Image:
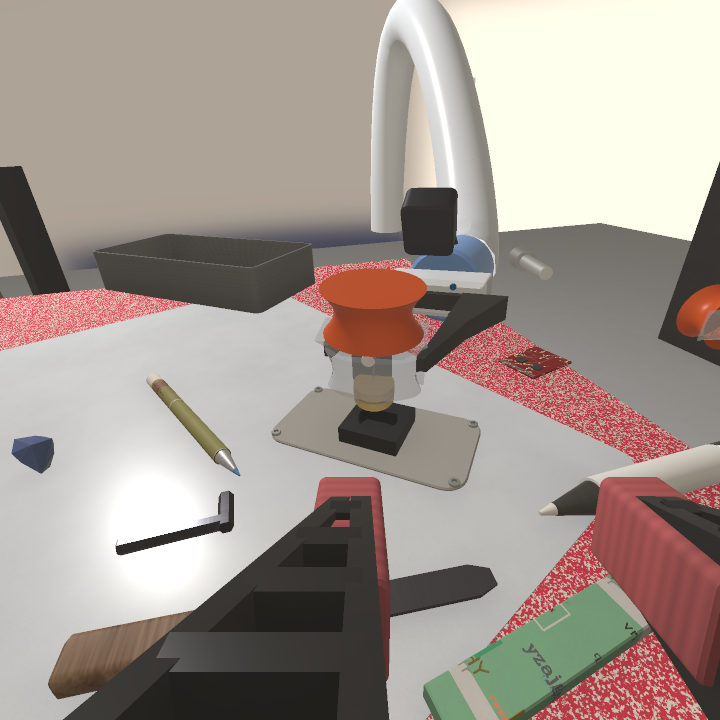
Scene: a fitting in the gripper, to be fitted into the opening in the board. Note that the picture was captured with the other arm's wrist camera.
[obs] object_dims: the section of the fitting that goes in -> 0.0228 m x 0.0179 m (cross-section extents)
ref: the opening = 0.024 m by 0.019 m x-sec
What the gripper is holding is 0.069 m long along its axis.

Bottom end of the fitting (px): (374, 398)

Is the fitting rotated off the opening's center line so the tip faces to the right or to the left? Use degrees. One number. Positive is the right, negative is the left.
0
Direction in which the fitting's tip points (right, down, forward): [0.03, 0.82, 0.57]

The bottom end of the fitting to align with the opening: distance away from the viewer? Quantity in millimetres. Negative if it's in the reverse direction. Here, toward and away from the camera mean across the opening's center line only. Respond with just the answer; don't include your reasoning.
-1
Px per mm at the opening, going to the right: 1.7
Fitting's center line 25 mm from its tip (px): (373, 363)
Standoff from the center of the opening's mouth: 12 mm

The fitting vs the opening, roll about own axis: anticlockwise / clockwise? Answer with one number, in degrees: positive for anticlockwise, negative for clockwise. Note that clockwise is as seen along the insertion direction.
14

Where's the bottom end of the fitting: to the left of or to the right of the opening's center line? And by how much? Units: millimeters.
2 mm left

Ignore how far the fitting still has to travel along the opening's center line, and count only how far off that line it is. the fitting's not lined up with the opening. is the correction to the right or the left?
to the right
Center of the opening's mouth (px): (377, 417)

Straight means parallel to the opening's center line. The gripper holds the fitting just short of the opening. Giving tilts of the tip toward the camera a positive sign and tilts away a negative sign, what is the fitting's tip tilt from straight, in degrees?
-7°

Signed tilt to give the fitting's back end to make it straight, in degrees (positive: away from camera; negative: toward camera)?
+7°
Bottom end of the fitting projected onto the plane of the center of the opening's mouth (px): (374, 416)
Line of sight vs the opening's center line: 54 deg
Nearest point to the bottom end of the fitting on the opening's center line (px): (377, 399)
